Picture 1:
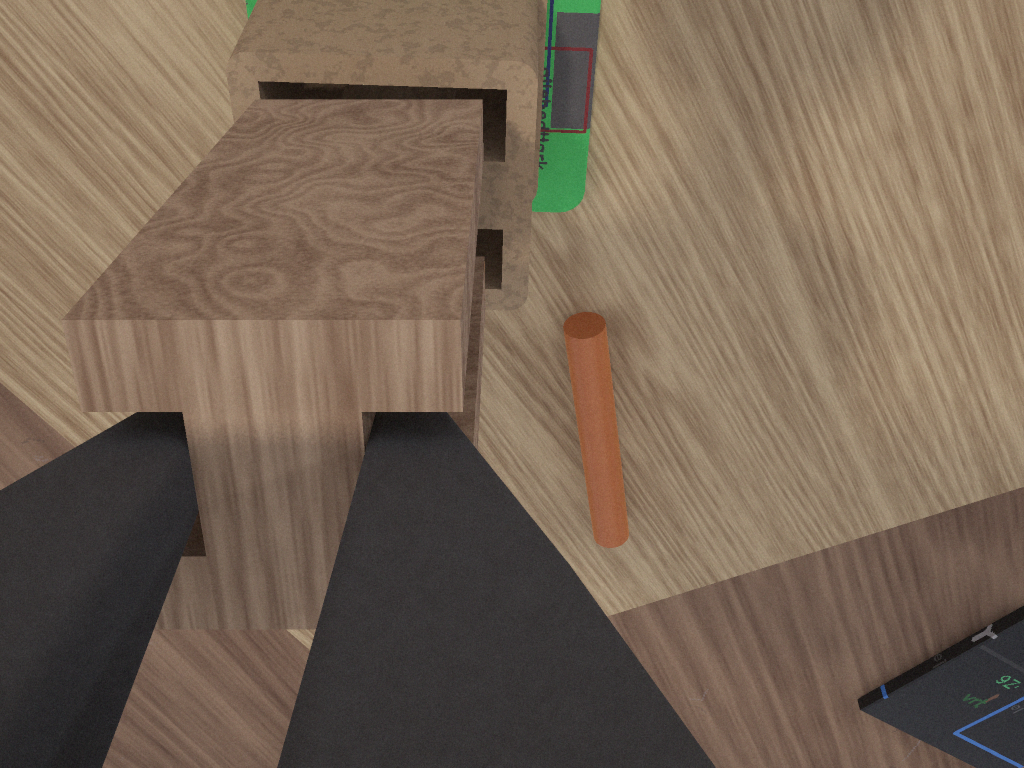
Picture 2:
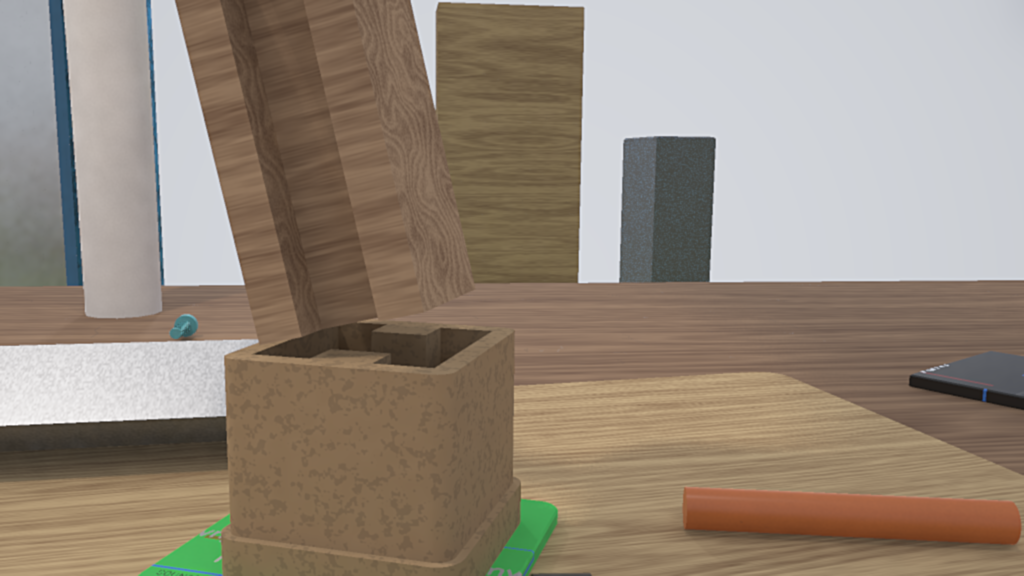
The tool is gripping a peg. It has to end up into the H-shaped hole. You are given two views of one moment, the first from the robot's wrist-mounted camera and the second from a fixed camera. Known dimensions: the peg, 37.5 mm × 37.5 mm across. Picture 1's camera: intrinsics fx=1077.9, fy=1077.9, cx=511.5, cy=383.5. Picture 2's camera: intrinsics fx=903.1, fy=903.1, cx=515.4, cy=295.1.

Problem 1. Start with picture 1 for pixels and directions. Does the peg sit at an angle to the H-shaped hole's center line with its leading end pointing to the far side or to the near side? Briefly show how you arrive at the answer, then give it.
Leading end at (375, 208)
50 mm back along its center line: (333, 332)
If it were straight, that would be at (336, 405)
The difference has a component of 64.0 px to the near side
At about 5.48 px/mm, that's 64.0 / 5.48 = 11.7 mm
Its back end leans asin(11.7 / 50) = 14° that way, so its leading end points to the far side
So: Far side
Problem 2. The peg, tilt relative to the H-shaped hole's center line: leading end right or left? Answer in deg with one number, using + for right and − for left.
2
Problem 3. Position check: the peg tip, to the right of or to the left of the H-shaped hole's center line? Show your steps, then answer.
Leading end at (375, 208), H-shaped hole at (388, 192)
Gap along the axis ≈ 6.3 mm
Pushed straight in, it lands at (379, 189)
Its miss has a component of 9.4 px left
Scale that way ≈ 5.69 px/mm
Offset = 9.4 / 5.69 = 1.7 mm
So: Left
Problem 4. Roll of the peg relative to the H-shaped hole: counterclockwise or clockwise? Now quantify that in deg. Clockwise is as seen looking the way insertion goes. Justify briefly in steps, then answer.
Across its leading end, its midline runs from (267, 208) to (484, 208)
Matched to the H-shaped hole, that would run from (267, 205) to (484, 211)
So it's rolled about 2° counterclockwise
So: Counterclockwise, 2°
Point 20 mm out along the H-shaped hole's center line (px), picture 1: (376, 258)
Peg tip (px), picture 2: (374, 315)
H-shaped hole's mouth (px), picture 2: (380, 341)
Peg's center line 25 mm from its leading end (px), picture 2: (349, 206)
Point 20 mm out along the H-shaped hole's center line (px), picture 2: (379, 254)
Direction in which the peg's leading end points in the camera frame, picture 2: [0.22, 0.97, 0.08]
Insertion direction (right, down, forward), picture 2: [-0.01, 0.99, 0.15]
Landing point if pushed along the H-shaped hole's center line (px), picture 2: (374, 342)
